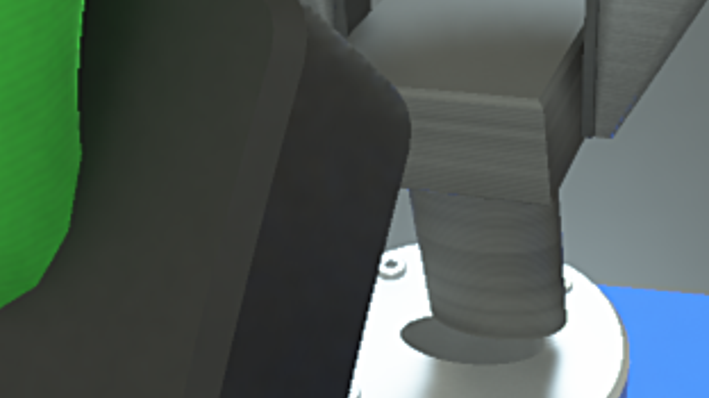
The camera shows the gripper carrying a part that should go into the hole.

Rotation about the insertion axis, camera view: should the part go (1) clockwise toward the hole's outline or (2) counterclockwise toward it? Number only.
2
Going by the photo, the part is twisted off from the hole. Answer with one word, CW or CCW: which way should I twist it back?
CCW
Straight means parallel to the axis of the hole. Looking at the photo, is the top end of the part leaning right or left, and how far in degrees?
Left, 5°
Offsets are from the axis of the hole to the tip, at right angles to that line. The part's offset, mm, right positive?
5 mm
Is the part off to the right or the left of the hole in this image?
The right
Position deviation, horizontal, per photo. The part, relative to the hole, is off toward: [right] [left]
Right
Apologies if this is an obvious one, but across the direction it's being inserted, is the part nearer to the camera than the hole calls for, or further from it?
further
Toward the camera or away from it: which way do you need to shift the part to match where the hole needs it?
Toward
